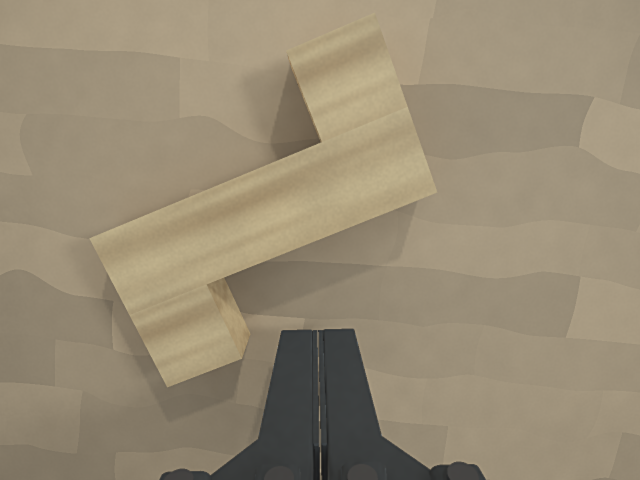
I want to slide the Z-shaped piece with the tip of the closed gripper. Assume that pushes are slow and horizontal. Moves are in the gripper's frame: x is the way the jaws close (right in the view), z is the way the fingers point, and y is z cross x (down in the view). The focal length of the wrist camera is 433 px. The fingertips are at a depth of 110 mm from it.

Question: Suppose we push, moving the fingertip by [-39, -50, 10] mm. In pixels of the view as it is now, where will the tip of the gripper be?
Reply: [145, 161]

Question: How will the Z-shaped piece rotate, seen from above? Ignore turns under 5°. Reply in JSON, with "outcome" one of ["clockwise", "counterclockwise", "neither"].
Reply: {"outcome": "clockwise"}

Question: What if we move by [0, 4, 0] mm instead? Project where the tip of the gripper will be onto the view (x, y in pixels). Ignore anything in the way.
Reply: [318, 374]

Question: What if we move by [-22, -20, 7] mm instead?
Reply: [230, 282]
